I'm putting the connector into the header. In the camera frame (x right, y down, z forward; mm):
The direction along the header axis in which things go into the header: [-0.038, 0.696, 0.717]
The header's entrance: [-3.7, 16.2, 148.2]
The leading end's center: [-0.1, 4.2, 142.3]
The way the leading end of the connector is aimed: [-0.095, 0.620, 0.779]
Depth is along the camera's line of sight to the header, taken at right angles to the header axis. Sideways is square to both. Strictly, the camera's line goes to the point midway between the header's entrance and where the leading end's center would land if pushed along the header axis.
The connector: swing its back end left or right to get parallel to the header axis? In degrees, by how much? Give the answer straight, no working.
Left, 3°
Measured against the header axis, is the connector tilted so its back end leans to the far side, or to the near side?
Near side
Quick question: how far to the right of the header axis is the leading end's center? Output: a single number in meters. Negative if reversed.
0.003
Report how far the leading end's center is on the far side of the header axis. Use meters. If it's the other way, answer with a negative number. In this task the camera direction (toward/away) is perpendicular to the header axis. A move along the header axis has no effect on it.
0.005
